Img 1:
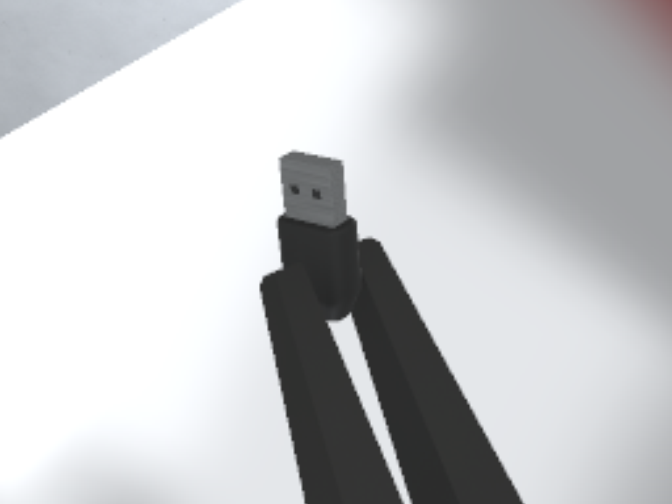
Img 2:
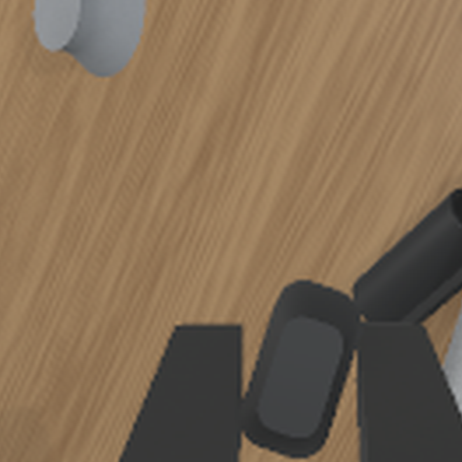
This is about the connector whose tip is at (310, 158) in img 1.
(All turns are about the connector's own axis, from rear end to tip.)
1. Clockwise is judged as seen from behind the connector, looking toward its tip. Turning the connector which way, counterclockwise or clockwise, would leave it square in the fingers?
Counterclockwise
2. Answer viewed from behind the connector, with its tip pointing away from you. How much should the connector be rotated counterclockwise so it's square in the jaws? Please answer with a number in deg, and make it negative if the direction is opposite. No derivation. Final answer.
18
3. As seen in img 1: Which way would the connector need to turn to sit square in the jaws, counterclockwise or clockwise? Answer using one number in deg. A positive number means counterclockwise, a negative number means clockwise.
-18
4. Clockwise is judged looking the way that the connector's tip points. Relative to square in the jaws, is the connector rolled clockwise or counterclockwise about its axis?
Clockwise
